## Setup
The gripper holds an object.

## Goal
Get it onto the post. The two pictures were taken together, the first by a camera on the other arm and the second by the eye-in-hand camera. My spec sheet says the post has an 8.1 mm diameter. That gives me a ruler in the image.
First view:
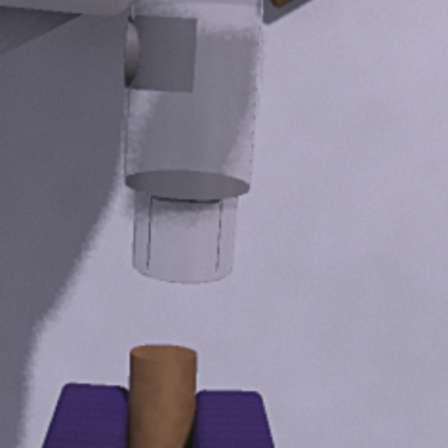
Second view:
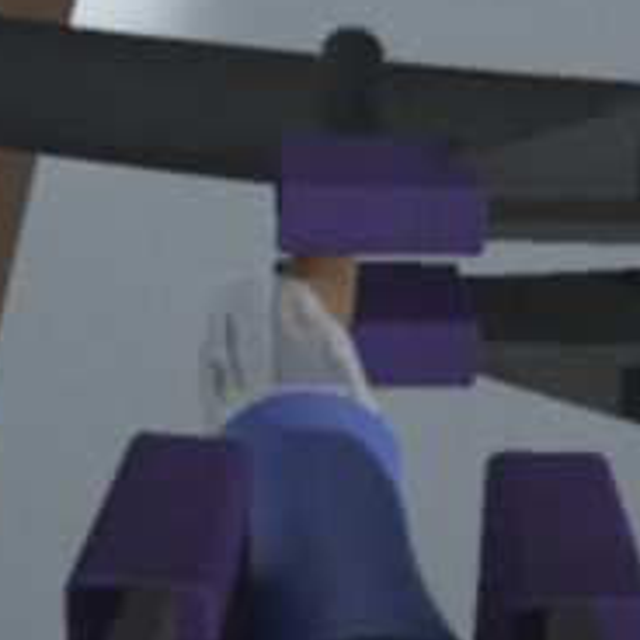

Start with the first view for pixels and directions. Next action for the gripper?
Swing the object's tail end 10° farther from the camera, pivoting on its leading end. Shift the object 1.8 mm left and 4.6 mm closer to the camera. Then push it straight on.
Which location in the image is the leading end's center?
(182, 267)
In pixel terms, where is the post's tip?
(163, 352)
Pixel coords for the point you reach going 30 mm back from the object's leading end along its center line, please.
(196, 26)
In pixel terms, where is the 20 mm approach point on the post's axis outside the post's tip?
(171, 189)
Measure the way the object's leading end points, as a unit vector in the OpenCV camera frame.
[-0.06, 1.00, 0.06]
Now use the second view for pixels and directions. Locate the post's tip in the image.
(315, 311)
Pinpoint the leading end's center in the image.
(266, 328)
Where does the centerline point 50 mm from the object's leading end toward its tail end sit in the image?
(327, 578)
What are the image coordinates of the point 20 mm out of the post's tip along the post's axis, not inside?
(304, 386)
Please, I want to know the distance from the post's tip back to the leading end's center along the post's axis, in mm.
9.9 mm
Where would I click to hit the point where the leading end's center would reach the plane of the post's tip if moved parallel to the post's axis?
(274, 293)
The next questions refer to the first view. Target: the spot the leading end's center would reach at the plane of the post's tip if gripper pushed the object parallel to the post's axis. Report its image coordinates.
(178, 343)
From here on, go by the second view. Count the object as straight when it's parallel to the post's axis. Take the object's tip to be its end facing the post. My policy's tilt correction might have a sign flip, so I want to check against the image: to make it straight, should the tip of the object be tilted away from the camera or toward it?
The tip should be tilted toward the camera.
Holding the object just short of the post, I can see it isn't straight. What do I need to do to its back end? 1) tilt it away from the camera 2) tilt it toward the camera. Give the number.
1
